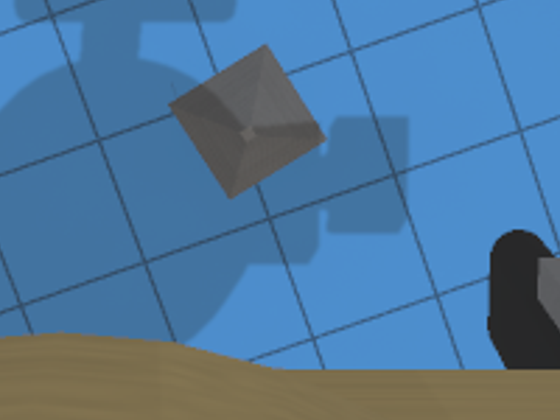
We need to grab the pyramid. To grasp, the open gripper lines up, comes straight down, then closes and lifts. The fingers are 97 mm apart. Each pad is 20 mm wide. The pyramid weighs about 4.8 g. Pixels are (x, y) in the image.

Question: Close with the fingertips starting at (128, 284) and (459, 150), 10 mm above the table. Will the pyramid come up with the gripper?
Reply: No.
